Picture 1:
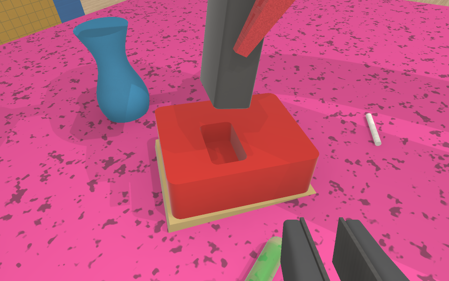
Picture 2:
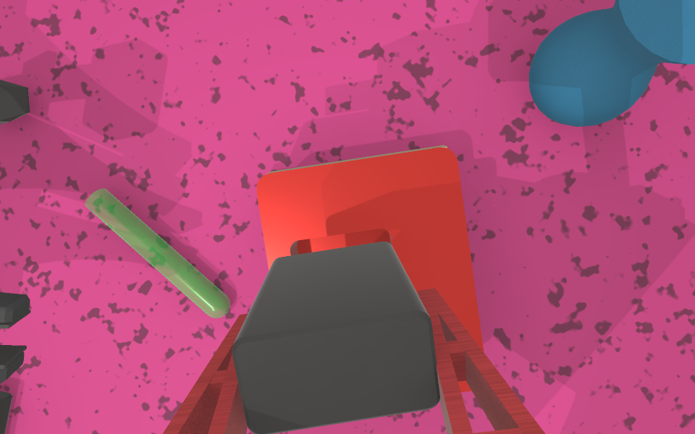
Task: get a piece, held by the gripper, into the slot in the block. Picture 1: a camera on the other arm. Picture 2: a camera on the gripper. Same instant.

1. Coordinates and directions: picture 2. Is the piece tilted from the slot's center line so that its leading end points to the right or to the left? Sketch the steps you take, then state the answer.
Leading end at x=336, y=280
50 mm back along its center line: x=337, y=361
If it were straight, that would be at x=315, y=330
The difference has a component of 22.0 px to the right
At about 5.29 px/mm, that's 22.0 / 5.29 = 4.2 mm
Its rear end leans asin(4.2 / 50) = 5° that way, so its leading end points to the left
=> left
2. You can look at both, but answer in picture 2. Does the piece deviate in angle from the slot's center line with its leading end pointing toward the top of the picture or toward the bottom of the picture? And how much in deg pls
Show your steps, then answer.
Leading end at x=336, y=280
50 mm back along its center line: x=337, y=361
If it were straight, that would be at x=315, y=330
The difference has a component of 32.0 px toward the bottom of the picture
At about 5.22 px/mm, that's 32.0 / 5.22 = 6.1 mm
Its rear end leans asin(6.1 / 50) = 7° that way, so its leading end points toward the top of the picture
=> 7 degrees up
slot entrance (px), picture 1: x=222, y=141
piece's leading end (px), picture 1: x=223, y=93
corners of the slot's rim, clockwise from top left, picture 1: x=198, y=125, x=230, y=121, x=248, y=159, x=212, y=165
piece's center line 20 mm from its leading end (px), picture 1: x=228, y=57
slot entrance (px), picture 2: x=342, y=263
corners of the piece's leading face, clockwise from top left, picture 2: x=274, y=260, x=389, y=242, x=397, y=299, x=284, y=317
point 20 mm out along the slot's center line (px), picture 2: x=339, y=272
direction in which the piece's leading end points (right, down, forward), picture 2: [-0.03, -0.17, 0.98]
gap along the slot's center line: 34.2 mm
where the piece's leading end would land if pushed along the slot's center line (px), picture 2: x=343, y=262
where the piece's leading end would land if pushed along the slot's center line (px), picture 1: x=221, y=141
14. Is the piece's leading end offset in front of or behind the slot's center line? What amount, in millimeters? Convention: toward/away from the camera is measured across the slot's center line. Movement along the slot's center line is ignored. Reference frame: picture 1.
0.2 mm behind
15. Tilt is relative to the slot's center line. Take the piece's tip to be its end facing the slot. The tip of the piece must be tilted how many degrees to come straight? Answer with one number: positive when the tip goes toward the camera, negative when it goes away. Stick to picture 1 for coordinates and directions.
-6°
